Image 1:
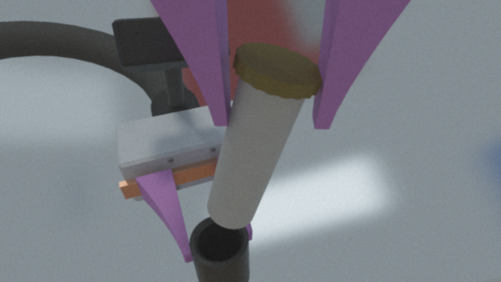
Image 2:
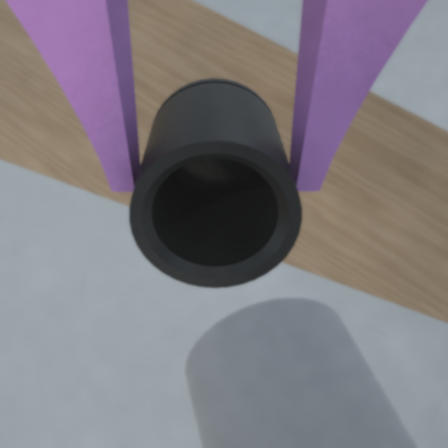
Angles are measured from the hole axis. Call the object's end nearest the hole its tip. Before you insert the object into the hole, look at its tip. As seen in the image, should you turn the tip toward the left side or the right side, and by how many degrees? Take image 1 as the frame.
The right side, 15 degrees

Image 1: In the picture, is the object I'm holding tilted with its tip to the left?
Yes

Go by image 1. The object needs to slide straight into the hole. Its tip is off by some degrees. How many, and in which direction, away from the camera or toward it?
3 degrees, away from the camera.

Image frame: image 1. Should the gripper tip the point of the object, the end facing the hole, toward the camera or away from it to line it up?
Toward the camera

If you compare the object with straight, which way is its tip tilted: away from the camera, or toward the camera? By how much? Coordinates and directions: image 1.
Away from the camera, 3 degrees

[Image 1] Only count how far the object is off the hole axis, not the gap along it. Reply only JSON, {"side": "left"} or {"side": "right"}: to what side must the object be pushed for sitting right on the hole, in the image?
{"side": "left"}

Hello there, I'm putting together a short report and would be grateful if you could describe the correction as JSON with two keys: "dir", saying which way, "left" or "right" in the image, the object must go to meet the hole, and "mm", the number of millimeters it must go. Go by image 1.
{"dir": "left", "mm": 9}

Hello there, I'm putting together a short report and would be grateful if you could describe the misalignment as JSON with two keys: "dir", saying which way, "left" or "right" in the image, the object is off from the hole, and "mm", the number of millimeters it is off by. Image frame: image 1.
{"dir": "right", "mm": 9}

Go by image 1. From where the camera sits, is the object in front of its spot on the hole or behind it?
in front

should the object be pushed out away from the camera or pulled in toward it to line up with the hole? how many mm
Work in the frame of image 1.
pushed out away from the camera, 4 mm
